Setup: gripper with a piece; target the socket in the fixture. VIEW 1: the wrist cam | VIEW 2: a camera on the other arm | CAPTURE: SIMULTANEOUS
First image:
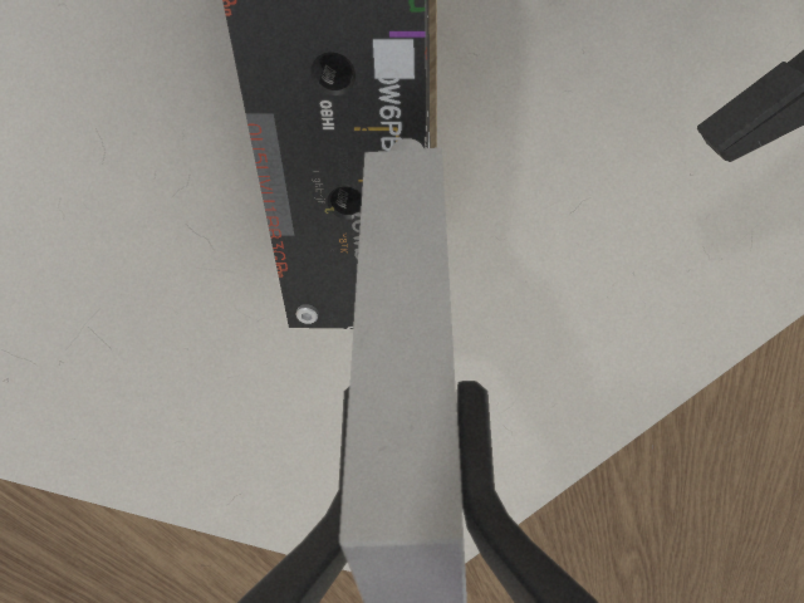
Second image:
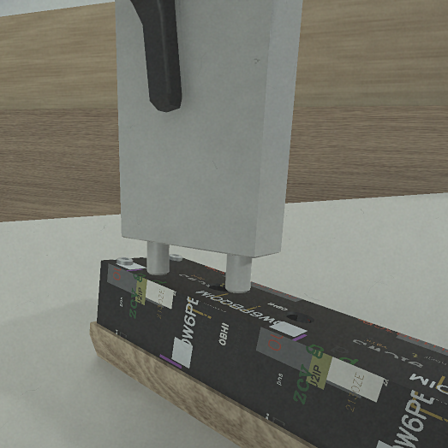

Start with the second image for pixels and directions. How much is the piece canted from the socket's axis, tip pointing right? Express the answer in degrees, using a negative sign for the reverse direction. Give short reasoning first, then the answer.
Tip at (195, 281)
50 mm back along its center line: (200, 83)
If it were straight, that would be at (224, 84)
The difference has a component of 24.3 px left
At about 4.11 px/mm, that's 24.3 / 4.11 = 5.9 mm
Its back end leans asin(5.9 / 50) = 7° that way, so its tip points right
Answer: +7

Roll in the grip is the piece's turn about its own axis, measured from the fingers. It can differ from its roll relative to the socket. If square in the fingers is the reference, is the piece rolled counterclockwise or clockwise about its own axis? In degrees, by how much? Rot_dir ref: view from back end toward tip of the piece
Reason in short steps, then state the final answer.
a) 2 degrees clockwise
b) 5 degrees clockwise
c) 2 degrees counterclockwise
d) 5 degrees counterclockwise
Across its tip, its midline runs from (150, 271) to (247, 292)
Square in the fingers, that would run from (154, 271) to (244, 293)
So it's rolled about 5° counterclockwise
Answer: d

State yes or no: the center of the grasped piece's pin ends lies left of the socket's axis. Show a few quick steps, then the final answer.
Tip at (195, 281), socket at (256, 301)
Gap along the axis ≈ 4.0 mm
Pushed straight in, it lands at (193, 294)
Its miss has a component of 63.8 px left
Scale that way ≈ 3.45 px/mm
Offset = 63.8 / 3.45 = 18.5 mm
Answer: Yes

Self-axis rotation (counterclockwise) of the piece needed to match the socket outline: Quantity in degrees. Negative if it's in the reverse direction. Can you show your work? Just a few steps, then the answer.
Across its tip, its midline runs from (150, 271) to (247, 292)
Matched to the socket, that would run from (152, 271) to (246, 293)
So it's rolled about 3° counterclockwise
Answer: -3

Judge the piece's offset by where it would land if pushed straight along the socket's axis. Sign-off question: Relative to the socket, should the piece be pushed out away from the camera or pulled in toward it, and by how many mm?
Out away from the camera, 4.4 mm

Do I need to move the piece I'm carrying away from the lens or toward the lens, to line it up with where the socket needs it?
I need to move it away from the lens.

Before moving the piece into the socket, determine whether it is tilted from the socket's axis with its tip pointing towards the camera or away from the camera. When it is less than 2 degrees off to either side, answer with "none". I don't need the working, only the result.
none
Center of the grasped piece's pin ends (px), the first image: (412, 208)
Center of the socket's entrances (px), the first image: (340, 143)
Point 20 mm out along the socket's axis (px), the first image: (326, 201)
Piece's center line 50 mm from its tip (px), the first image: (414, 419)
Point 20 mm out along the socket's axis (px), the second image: (270, 234)
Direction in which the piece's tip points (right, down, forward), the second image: [-0.05, 0.96, 0.28]
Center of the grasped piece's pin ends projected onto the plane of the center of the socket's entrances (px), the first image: (413, 197)
